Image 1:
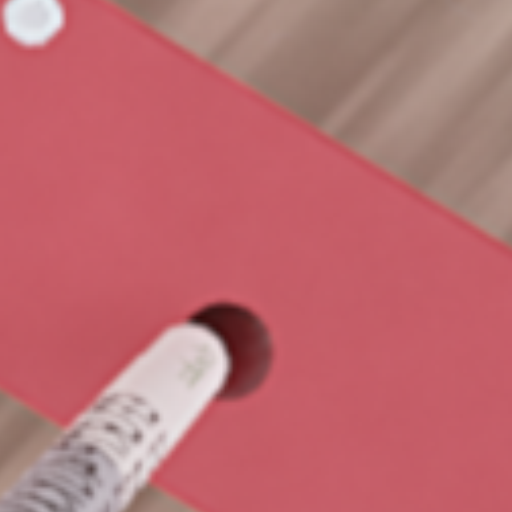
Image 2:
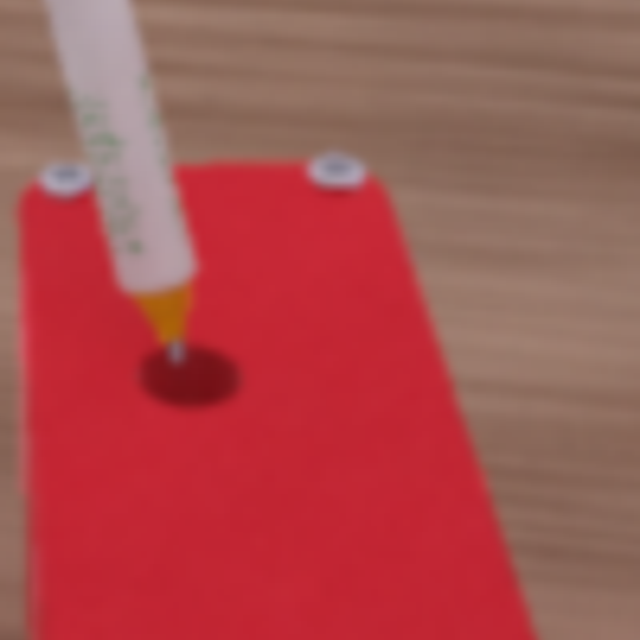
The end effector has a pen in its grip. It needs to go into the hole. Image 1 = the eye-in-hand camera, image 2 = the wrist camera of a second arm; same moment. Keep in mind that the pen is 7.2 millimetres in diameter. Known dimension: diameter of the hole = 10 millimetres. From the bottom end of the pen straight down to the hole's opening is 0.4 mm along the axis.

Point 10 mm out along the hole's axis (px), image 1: [239, 361]
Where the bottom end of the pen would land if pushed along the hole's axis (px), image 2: [179, 362]
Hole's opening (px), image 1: [225, 351]
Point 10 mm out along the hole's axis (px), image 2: [191, 289]
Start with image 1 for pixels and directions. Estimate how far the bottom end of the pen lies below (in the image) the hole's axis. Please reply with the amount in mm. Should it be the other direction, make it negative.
-0.5
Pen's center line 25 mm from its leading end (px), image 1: [160, 394]
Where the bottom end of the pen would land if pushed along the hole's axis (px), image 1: [202, 346]
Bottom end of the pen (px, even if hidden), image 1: [203, 346]
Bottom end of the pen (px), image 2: [179, 358]
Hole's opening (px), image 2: [189, 376]
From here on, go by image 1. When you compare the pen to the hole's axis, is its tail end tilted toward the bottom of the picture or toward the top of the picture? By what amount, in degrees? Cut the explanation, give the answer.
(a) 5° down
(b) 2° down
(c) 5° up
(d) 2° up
a
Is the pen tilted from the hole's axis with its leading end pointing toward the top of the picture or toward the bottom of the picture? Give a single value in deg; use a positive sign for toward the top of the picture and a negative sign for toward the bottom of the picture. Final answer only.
5
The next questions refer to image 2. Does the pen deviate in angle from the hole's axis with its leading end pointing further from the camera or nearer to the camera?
Nearer
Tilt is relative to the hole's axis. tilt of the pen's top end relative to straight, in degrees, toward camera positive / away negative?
-10°
